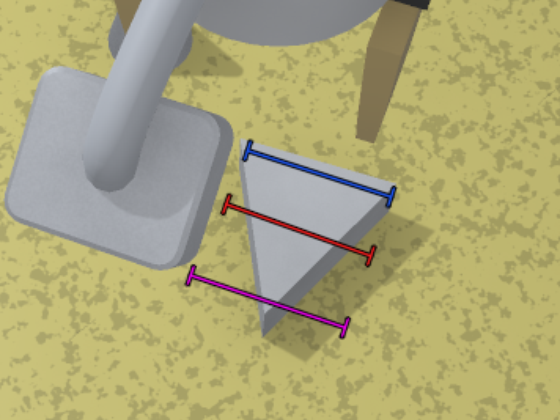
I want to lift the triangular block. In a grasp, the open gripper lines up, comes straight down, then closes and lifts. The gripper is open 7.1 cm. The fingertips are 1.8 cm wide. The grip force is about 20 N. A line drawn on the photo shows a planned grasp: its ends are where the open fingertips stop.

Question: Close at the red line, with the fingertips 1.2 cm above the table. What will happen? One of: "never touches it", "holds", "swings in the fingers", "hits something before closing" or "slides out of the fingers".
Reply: holds
